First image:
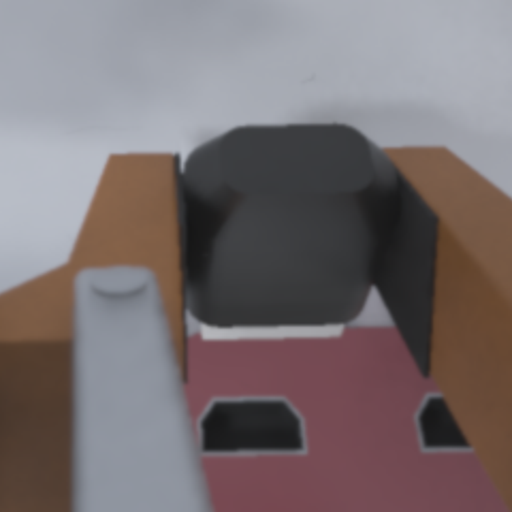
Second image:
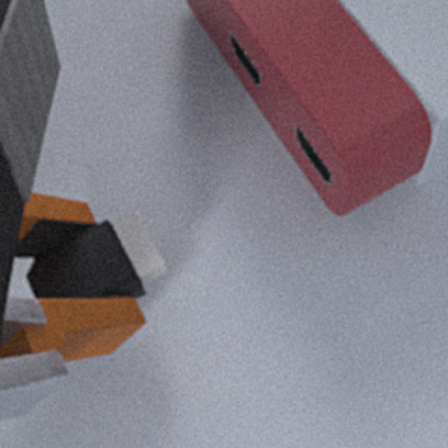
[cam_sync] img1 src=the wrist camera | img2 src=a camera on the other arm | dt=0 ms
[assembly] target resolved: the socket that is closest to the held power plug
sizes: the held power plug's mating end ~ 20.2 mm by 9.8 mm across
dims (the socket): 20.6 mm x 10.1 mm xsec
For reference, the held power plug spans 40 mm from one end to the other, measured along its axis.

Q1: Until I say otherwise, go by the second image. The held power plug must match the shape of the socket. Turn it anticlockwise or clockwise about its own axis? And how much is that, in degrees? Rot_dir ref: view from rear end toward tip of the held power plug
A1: 0°
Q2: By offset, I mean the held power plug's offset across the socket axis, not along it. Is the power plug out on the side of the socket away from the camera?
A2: No
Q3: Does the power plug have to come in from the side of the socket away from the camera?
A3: No
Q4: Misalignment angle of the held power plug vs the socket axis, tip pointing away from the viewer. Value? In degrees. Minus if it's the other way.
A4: 0
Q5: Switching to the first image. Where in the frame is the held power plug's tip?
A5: [267, 307]
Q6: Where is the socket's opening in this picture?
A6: [250, 425]
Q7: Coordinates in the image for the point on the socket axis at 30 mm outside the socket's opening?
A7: [261, 372]
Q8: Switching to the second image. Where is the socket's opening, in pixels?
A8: [313, 156]
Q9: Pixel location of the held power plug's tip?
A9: [153, 243]
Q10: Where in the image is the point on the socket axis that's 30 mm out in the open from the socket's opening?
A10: [231, 199]
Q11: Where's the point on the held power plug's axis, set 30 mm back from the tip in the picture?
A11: [66, 286]
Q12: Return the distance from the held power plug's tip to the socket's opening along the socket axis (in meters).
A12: 0.0580 m
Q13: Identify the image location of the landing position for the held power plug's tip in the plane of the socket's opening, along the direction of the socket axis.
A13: [315, 158]
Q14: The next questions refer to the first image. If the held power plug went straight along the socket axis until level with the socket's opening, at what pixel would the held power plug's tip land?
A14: [246, 427]
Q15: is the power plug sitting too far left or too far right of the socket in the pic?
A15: too far left
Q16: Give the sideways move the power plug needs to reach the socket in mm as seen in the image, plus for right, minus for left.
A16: +0.9 mm
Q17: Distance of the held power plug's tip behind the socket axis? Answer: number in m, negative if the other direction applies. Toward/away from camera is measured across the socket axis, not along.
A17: -0.0007
